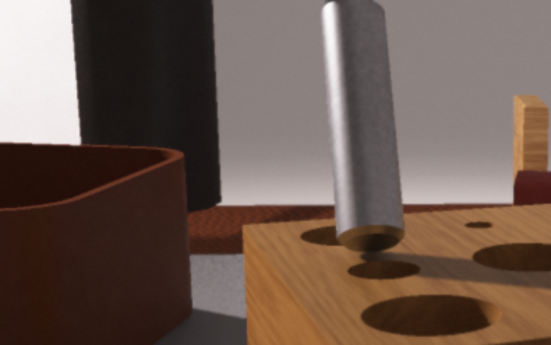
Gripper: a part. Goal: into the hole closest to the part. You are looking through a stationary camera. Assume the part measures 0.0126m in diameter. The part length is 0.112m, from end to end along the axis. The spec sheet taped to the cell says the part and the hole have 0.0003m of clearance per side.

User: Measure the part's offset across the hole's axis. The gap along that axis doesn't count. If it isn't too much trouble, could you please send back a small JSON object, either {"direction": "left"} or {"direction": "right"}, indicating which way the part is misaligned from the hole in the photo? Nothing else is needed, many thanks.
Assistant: {"direction": "left"}
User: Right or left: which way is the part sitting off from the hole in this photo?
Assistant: left
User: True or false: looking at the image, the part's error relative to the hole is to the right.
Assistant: False
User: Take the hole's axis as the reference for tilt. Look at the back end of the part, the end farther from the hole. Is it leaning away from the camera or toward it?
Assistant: Away
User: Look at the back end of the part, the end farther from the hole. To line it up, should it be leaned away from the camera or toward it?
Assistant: Toward it
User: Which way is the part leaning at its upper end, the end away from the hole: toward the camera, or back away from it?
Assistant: Back away from it
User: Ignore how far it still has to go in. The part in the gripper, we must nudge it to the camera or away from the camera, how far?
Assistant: To the camera, 8.4 mm.
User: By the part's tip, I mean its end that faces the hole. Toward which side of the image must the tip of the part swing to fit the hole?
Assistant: Left
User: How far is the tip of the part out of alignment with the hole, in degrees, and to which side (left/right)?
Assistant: 4 degrees, right
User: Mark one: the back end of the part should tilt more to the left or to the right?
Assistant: right
